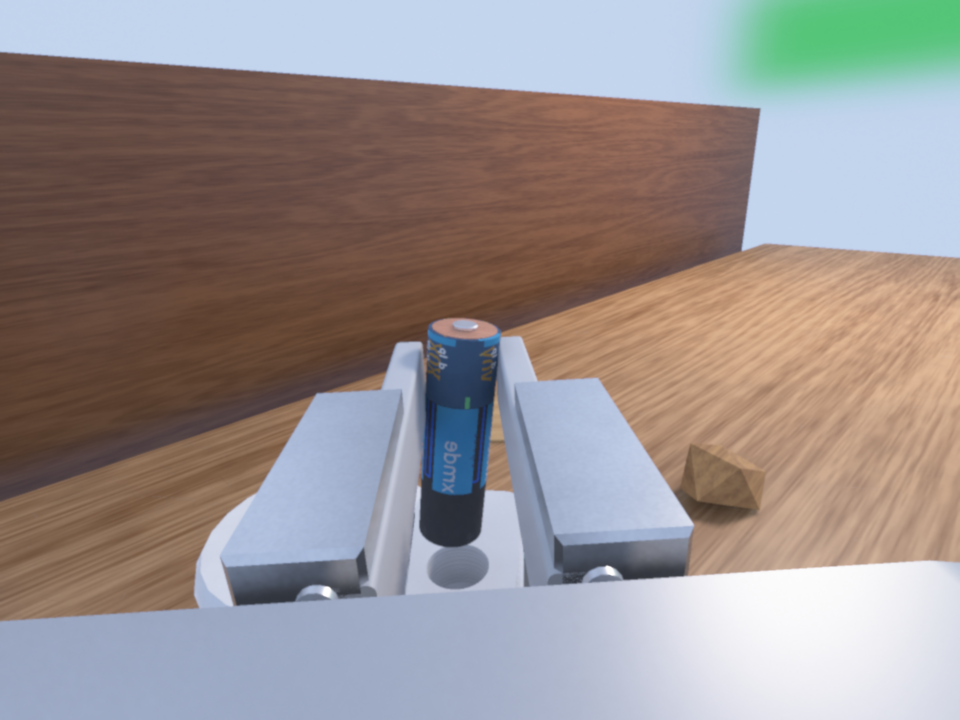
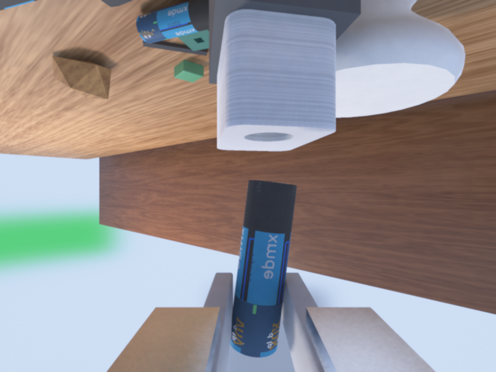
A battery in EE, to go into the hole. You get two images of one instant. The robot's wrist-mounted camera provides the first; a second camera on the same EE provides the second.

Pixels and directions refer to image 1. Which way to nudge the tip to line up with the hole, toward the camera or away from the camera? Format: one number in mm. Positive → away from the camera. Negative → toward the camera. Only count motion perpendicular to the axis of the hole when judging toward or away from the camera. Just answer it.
4.2

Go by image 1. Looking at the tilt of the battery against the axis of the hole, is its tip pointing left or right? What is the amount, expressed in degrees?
Left, 7°

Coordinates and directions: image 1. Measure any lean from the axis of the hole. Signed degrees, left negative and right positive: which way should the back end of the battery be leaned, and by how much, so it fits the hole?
-7°

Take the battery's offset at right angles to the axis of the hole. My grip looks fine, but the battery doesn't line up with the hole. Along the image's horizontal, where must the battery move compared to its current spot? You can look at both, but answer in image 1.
To the right of it.

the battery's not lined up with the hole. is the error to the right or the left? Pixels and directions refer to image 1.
to the left
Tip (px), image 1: [450, 526]
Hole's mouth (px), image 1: [457, 565]
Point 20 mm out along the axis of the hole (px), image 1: [454, 519]
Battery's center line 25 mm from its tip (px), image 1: [455, 462]
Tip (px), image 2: [272, 182]
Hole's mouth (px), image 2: [268, 137]
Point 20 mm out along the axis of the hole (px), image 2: [268, 181]
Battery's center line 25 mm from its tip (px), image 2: [265, 239]
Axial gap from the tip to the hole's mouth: 20.2 mm
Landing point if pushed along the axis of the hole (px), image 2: [272, 135]
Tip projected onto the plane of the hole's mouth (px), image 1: [454, 574]
